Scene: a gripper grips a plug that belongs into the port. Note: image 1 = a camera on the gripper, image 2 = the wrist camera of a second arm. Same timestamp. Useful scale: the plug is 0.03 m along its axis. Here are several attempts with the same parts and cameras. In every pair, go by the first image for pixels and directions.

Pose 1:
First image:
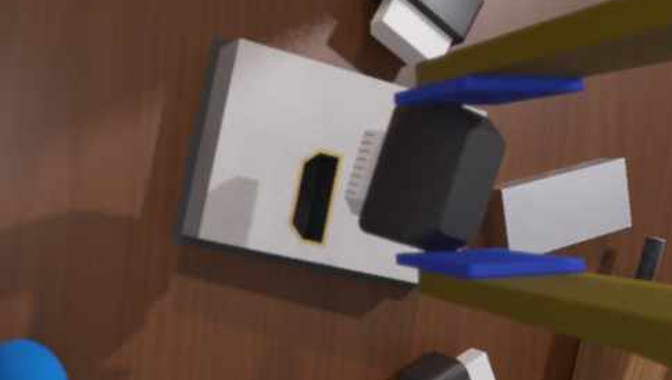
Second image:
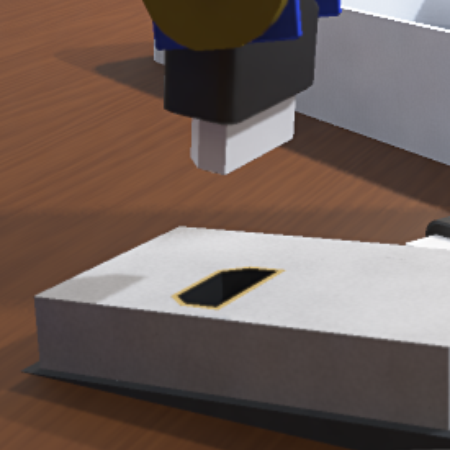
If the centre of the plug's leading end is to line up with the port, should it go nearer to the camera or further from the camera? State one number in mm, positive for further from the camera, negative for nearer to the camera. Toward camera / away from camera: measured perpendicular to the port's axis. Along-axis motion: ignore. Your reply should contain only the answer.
-1

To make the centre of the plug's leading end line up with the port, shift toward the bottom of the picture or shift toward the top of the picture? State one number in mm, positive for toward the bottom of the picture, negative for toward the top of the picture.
+7
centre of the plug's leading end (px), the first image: (368, 167)

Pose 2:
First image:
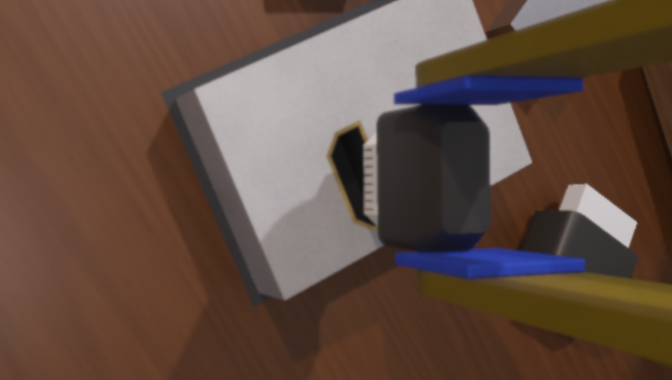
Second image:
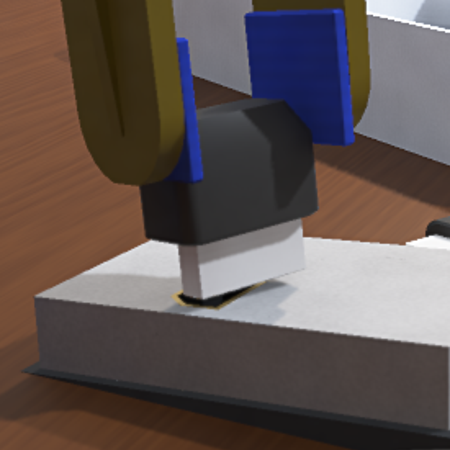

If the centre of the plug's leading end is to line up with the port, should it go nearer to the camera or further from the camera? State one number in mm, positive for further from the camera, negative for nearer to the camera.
-5

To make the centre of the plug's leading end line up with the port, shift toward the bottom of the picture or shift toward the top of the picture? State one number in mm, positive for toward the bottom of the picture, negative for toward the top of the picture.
0
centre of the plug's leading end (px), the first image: (381, 179)

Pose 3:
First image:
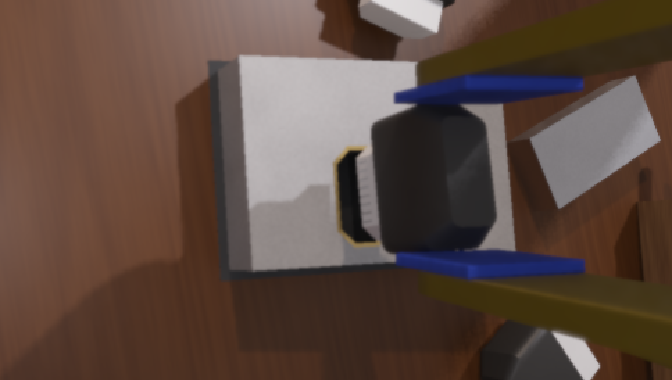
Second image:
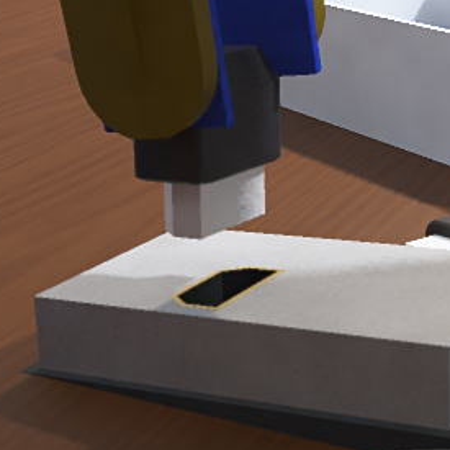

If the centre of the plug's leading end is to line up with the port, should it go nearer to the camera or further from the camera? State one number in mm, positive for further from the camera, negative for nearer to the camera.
+2
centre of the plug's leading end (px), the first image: (376, 192)

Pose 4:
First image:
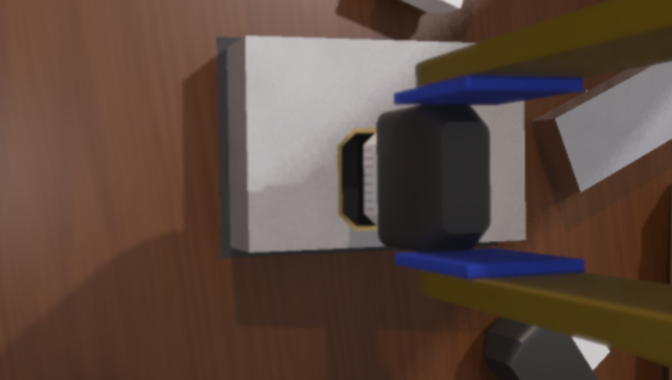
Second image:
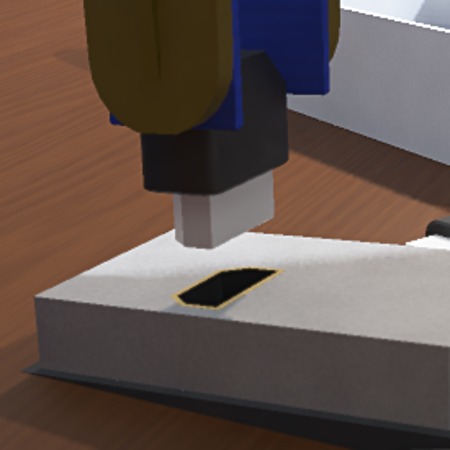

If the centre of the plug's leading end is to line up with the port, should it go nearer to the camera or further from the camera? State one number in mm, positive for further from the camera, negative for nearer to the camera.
0

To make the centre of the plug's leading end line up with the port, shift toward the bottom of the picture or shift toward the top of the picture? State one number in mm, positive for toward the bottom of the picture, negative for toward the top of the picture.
0
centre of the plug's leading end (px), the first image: (381, 179)
